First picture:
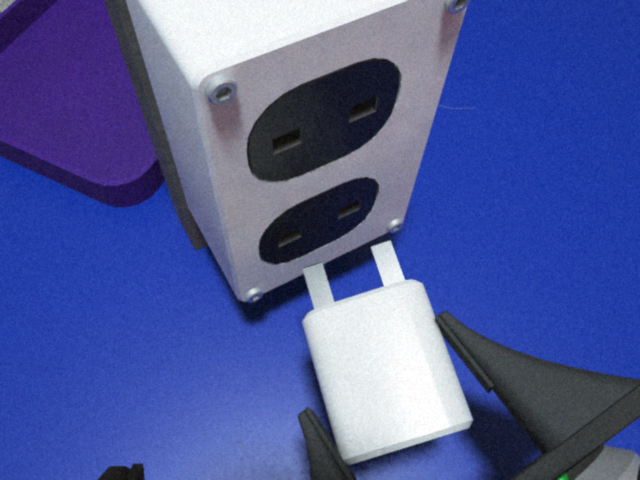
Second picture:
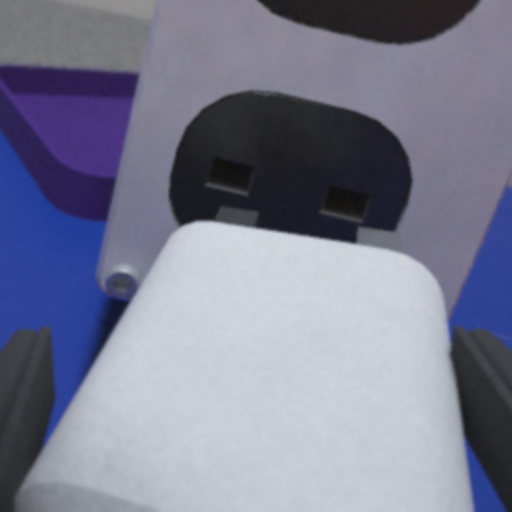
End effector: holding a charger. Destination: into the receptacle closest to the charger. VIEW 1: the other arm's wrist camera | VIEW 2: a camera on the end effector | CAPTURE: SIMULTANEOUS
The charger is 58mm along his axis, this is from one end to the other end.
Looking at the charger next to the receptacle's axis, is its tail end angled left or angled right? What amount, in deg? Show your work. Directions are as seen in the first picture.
Tip at (346, 255)
50 mm back along its center line: (398, 416)
If it were straight, that would be at (439, 396)
The difference has a component of 45.5 px left
At about 3.6 px/mm, that's 45.5 / 3.6 = 12.6 mm
Its tail end leans asin(12.6 / 50) = 15° that way, so its tip points right
=> 15 degrees left
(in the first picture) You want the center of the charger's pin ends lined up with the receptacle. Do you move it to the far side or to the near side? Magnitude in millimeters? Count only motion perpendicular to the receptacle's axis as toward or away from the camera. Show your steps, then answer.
The first picture: tip at (346, 255), receptacle at (320, 223)
The second picture: tip at (306, 228), receptacle at (288, 189)
Let g be the gap along the axis, d the offset away from the first picture's camera, and s the offset to the right in the first picture
s ≈ 1.3 mm
In the first picture it looks 12.8 mm out along the axis: 0.9 g + 0.44 d = 12.8
In the second picture it looks 6.7 mm out along the axis: 0.43 g + 0.88 d + 0.18 s = 6.7
Solving: g = 14.0 mm, d = 0.5 mm
=> 0.5 mm to the near side
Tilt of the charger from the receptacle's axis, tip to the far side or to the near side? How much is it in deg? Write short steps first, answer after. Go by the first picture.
If it were straight, the charger would be seen about 68° from end-on
It's seen about 71° from end-on
Its tail end leans 71 - 68 = 3° to the far side, so its tip points to the near side
=> 3 degrees to the near side
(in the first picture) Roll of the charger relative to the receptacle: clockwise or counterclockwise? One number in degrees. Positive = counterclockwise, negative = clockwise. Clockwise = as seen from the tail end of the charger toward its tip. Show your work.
Across its tip, its midline runs from (303, 269) to (390, 241)
Matched to the receptacle, that would run from (302, 265) to (389, 244)
So it's rolled about 13° counterclockwise
=> 13
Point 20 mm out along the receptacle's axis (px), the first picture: (352, 272)
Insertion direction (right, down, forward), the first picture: [-0.49, -0.76, 0.41]
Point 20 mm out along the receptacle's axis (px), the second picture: (303, 245)
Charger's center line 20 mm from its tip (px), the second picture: (289, 307)
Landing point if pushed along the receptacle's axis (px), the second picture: (295, 191)
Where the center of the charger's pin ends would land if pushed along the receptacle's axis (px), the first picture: (324, 221)
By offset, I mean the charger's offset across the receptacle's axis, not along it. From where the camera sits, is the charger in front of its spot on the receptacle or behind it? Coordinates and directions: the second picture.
behind
